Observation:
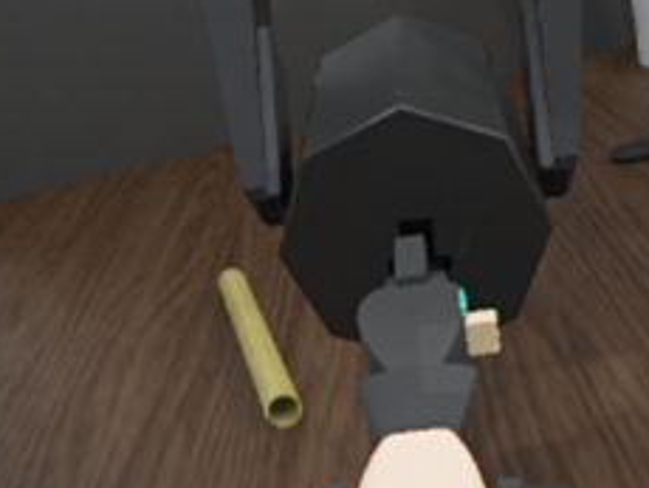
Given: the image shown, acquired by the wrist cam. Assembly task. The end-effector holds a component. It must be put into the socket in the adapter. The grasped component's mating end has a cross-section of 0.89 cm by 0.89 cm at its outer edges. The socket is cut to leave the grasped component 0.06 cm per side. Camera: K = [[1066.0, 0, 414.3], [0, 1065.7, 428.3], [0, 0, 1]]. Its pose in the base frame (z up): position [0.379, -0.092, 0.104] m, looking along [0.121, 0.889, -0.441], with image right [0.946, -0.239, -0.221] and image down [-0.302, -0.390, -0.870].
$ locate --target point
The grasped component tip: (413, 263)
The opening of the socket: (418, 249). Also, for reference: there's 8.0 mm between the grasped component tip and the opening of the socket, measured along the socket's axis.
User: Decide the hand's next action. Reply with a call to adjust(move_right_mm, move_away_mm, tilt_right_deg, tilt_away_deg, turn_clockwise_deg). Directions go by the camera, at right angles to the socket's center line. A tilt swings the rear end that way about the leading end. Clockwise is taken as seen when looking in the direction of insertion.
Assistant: adjust(0.9, 1.6, 0, 0, 2)

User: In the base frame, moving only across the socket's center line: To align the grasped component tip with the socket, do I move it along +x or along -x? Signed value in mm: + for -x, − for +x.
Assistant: -0.6

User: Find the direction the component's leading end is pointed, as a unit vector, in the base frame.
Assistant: [0.26, 0.96, 0.13]

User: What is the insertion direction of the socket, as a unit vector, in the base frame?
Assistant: [0.26, 0.96, 0.13]

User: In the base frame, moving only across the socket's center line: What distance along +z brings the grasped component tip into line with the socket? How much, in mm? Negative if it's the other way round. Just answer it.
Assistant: -1.7
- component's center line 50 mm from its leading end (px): (419, 463)
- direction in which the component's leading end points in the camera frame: [-0.02, -0.56, 0.83]
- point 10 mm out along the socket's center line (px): (419, 278)
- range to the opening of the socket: 16.7 cm
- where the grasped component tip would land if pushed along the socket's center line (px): (412, 240)
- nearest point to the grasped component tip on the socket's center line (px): (419, 272)
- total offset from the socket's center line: 1.8 mm
